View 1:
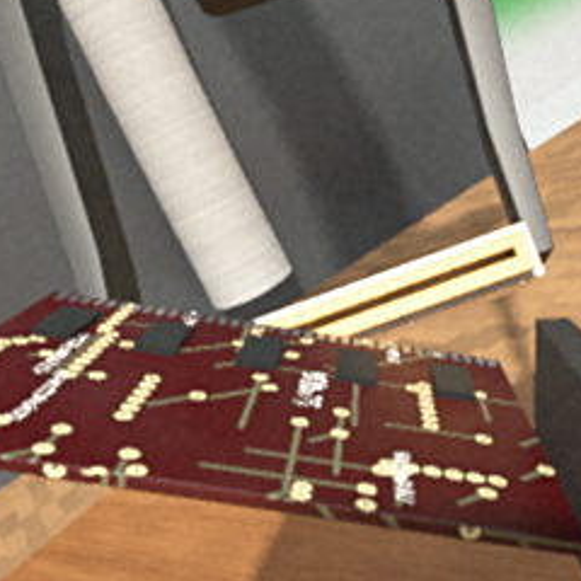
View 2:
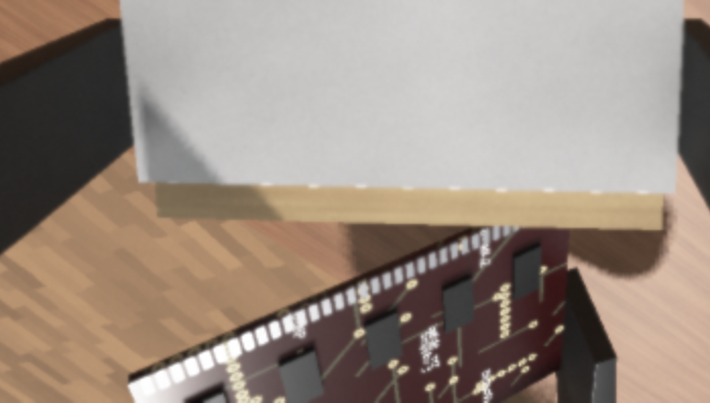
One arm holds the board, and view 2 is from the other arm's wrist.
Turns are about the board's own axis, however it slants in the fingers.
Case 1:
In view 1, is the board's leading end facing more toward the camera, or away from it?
away
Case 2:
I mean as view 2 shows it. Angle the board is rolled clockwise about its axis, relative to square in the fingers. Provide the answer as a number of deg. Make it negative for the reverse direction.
-9
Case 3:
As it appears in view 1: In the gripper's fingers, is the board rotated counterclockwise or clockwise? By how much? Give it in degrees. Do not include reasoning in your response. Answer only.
9 degrees clockwise
